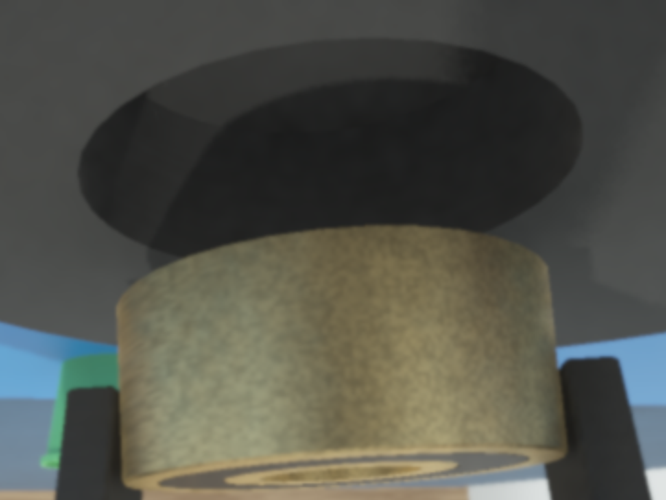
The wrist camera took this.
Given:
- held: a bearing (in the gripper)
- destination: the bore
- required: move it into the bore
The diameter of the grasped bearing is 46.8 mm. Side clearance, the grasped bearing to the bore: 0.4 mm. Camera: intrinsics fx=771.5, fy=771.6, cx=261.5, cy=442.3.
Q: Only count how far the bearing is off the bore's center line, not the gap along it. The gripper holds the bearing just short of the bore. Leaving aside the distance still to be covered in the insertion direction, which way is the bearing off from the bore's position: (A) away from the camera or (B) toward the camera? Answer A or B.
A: A

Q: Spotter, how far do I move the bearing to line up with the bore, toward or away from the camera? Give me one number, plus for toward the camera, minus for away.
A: +11.5 mm
